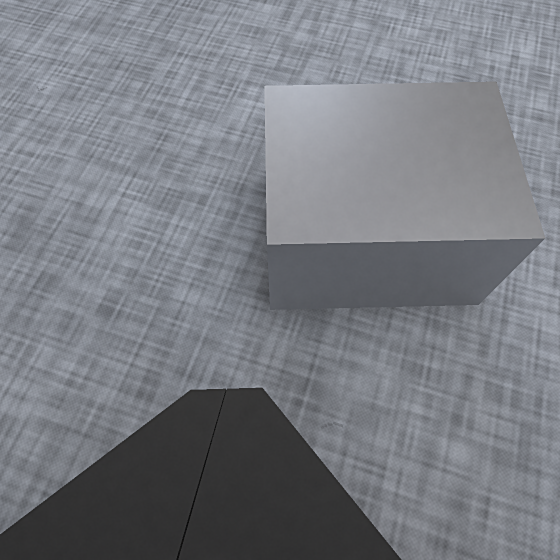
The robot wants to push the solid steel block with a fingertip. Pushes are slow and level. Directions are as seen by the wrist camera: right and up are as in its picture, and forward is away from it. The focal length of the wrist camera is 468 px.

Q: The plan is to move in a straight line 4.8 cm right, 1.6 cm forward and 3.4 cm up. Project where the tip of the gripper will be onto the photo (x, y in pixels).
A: (435, 250)

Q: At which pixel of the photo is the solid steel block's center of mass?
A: (377, 201)

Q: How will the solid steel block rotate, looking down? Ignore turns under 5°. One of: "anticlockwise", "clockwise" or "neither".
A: anticlockwise

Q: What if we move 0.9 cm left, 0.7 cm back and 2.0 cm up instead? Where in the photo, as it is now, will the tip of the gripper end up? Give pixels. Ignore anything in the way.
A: (175, 315)
